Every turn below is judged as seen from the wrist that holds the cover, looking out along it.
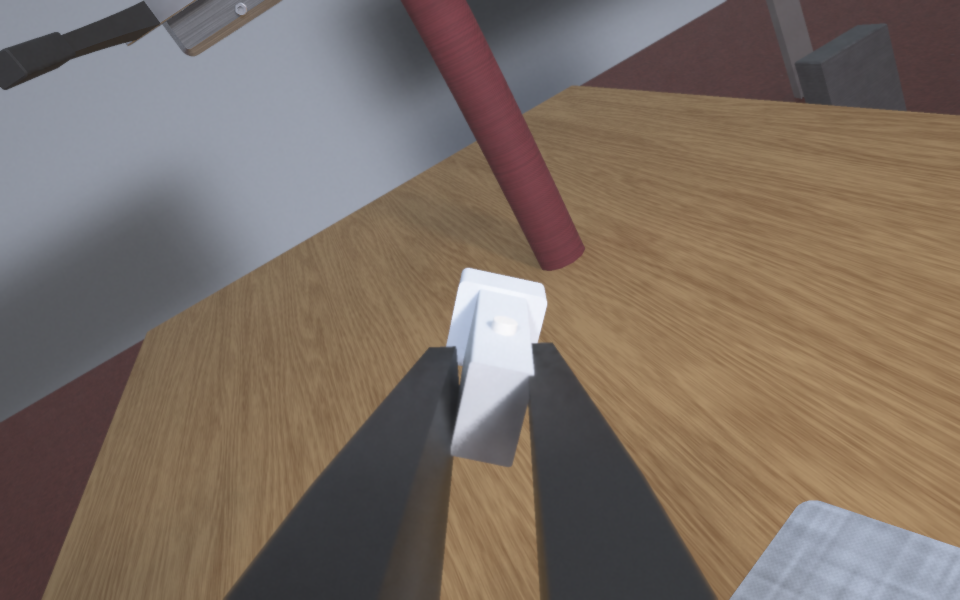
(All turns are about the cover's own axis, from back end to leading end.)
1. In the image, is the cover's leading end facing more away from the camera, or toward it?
Away

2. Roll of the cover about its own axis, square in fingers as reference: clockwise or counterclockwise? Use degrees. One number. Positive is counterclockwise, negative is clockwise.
-15
